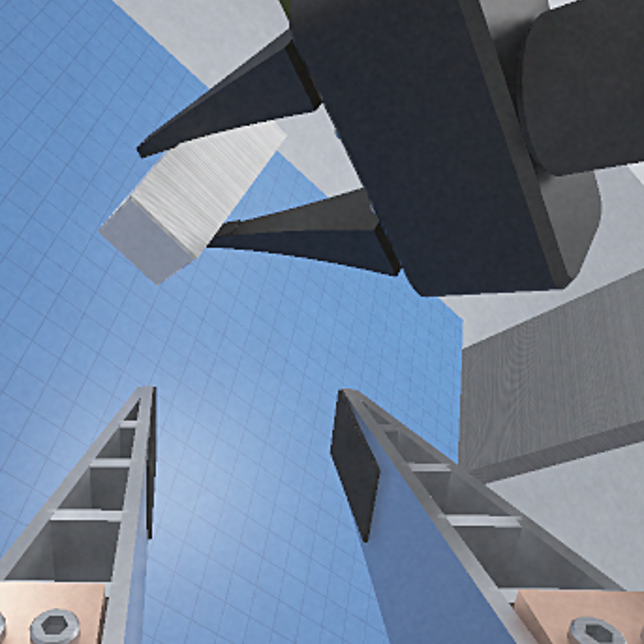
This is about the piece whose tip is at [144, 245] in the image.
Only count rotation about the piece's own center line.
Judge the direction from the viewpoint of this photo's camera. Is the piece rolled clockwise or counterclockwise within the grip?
Counterclockwise
